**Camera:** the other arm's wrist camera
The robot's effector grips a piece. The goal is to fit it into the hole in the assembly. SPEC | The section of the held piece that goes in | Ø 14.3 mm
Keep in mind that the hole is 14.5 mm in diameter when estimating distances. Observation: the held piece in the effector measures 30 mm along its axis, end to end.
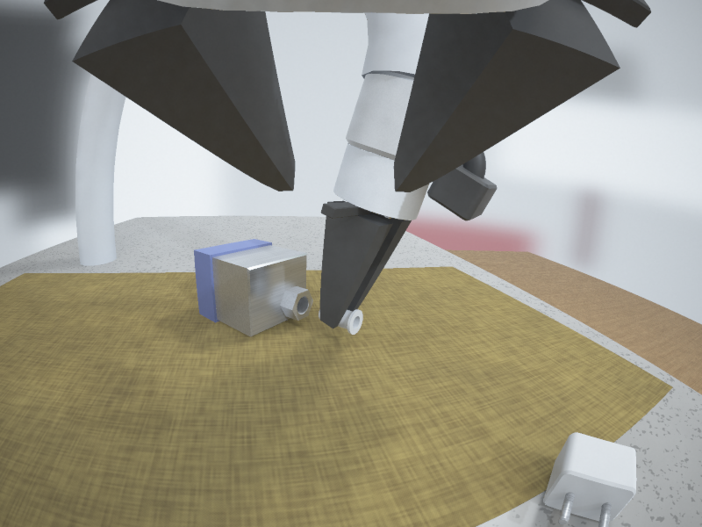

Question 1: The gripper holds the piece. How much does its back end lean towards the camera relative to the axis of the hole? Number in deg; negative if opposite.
0
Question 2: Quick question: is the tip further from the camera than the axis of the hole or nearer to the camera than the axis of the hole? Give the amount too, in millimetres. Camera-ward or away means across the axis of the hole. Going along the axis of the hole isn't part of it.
0 mm
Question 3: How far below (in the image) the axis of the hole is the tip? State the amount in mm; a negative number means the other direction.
0
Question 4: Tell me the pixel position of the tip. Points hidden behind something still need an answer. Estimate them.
(324, 312)
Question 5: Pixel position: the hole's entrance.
(303, 305)
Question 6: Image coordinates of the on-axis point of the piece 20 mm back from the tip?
(344, 318)
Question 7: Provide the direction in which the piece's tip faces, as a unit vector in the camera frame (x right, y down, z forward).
[-0.85, -0.17, 0.50]
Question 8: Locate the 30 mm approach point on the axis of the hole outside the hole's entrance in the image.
(332, 314)
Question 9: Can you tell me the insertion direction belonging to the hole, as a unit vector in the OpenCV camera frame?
[-0.85, -0.17, 0.50]
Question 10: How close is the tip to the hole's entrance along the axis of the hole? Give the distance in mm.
22 mm
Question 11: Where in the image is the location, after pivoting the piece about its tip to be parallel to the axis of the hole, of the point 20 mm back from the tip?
(344, 318)
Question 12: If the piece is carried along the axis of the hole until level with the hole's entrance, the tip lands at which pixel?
(303, 305)
